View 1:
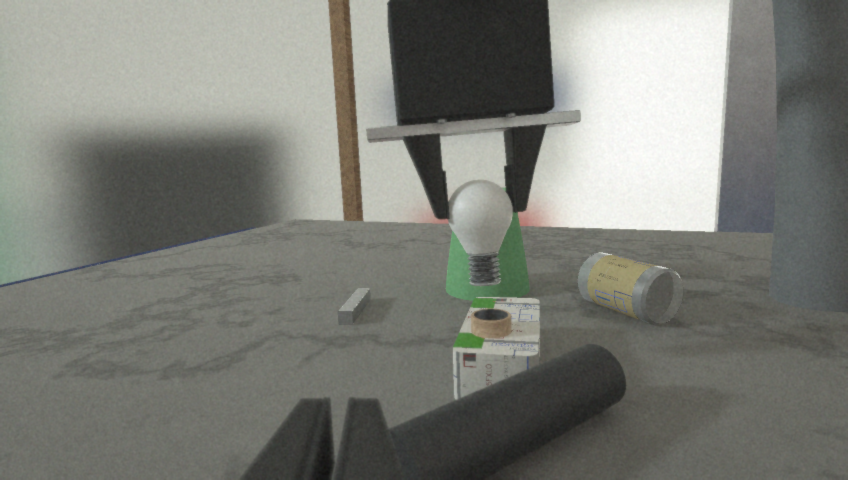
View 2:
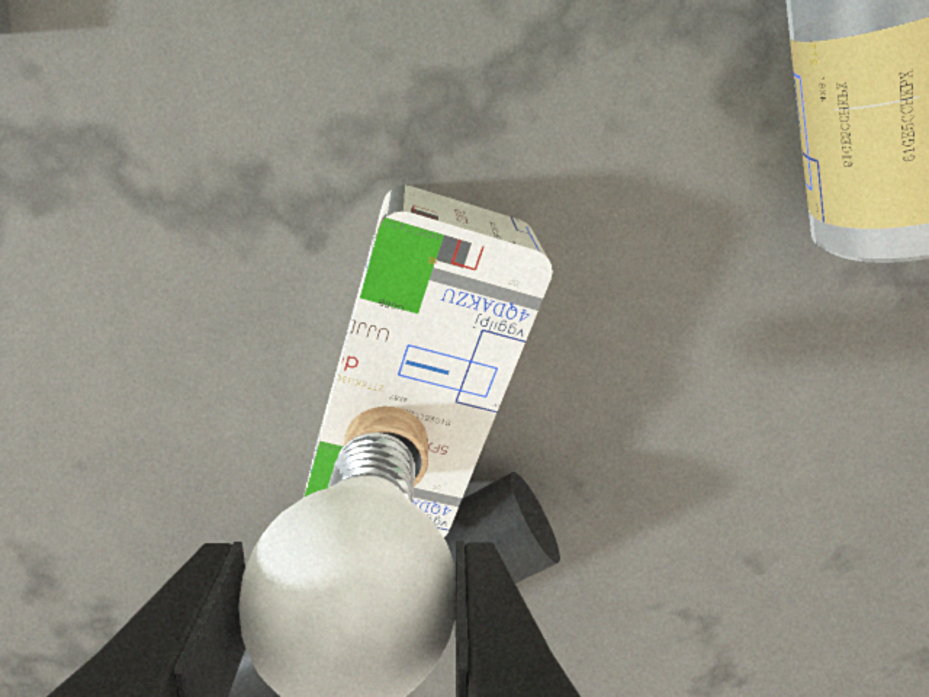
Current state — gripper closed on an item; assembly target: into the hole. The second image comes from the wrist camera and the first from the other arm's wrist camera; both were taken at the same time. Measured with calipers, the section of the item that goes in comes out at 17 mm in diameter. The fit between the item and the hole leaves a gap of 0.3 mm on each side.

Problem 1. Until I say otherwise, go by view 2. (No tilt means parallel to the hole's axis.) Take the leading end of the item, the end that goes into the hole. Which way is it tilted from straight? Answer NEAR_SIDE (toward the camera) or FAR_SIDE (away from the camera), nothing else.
FAR_SIDE
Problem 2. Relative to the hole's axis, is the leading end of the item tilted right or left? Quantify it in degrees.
3 degrees right
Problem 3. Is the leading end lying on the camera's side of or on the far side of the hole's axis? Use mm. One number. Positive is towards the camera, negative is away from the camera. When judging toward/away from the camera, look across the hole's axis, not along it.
10
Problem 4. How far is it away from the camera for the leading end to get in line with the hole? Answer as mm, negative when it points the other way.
10
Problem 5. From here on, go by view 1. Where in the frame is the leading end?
(485, 283)
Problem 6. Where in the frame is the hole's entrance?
(491, 314)
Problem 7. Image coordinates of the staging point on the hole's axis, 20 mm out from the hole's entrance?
(490, 276)
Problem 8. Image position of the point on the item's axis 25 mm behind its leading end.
(481, 235)
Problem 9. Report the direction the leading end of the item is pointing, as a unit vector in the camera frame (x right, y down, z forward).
[0.09, 0.99, 0.11]
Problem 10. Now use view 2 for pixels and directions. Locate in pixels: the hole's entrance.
(384, 462)
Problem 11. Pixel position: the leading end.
(376, 465)
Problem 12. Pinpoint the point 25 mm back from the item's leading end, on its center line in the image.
(361, 542)
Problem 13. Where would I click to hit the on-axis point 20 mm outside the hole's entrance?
(380, 520)
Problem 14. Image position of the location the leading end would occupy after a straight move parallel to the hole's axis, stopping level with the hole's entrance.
(379, 428)
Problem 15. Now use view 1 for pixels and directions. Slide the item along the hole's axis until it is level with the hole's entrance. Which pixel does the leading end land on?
(485, 308)
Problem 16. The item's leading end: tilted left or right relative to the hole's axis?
right
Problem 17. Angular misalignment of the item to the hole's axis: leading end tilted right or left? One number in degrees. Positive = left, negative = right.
-3
